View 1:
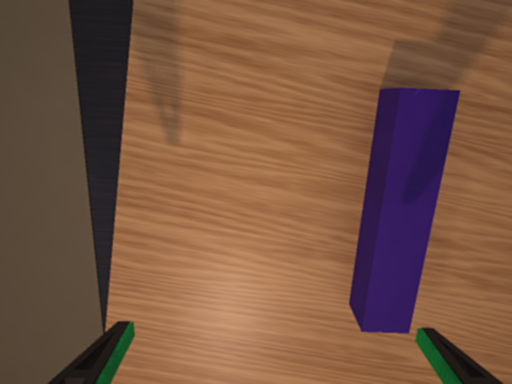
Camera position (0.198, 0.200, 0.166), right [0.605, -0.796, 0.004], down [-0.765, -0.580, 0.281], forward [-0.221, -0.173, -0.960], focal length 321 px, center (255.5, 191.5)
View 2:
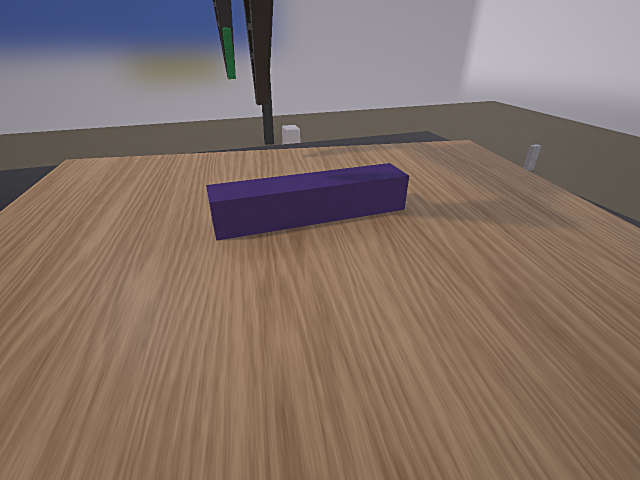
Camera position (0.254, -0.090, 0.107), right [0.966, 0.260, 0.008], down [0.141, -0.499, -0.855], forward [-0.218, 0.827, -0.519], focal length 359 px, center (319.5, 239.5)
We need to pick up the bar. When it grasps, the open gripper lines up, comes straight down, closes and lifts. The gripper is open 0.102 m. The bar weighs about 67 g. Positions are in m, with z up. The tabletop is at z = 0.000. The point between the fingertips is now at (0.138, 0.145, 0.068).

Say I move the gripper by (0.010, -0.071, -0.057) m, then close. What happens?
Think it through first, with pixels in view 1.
Open fingertips: (288, 309) and (468, 313)
Their height above the table: 0.011 m
Way in: clear.
The fingers overlap it by 0.013 m from their tips.
Width at the pads: 0.024 m
Once gripped, the pads press on it head-on.
Weight: about 67 g
Center of mass: (394, 215), 0.058 m horizontally from the middle of where it's gripped
The pads can hold that.
Answer: It's held firmly, and lifts cleanly.

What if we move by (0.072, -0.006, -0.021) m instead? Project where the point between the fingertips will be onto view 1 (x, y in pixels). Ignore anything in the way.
(402, 173)
